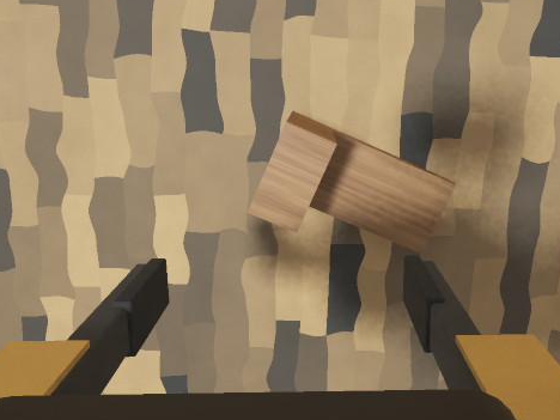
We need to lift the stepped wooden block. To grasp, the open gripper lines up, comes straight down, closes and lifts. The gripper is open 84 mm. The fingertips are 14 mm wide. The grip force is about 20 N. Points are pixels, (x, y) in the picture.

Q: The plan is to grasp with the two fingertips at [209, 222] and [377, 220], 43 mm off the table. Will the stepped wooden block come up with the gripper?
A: No.
